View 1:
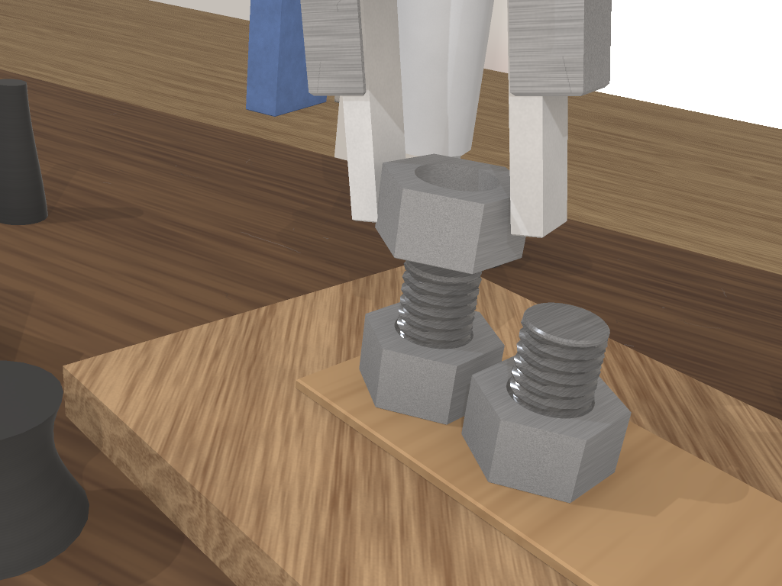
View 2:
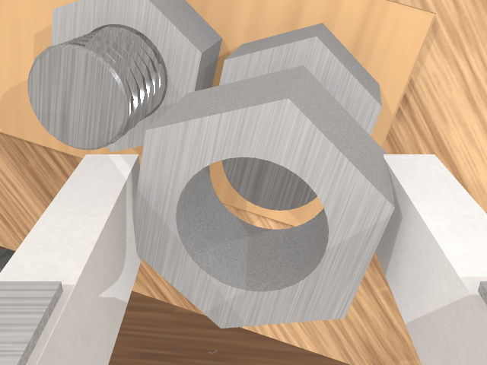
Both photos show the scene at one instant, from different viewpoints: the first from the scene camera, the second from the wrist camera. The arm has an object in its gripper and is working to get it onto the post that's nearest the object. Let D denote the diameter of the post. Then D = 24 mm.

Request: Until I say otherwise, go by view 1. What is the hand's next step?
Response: It's lined up and straight, so push it straight on.
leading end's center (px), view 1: (447, 243)
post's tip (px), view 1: (444, 262)
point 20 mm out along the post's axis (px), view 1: (454, 198)
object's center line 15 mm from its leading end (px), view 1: (454, 194)
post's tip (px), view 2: (275, 162)
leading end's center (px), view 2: (270, 174)
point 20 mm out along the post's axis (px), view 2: (257, 209)
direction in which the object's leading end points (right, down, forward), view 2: [0.21, -0.43, 0.88]
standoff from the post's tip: 6.1 mm
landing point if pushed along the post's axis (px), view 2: (275, 162)
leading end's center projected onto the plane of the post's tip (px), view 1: (444, 262)
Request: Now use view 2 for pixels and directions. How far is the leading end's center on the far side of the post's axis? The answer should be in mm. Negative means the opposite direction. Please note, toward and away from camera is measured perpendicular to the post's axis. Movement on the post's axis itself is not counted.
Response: -0.1
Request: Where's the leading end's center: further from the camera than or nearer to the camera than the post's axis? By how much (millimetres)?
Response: 0.1 mm nearer
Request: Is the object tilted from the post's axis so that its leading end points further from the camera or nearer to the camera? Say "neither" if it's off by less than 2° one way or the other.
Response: neither
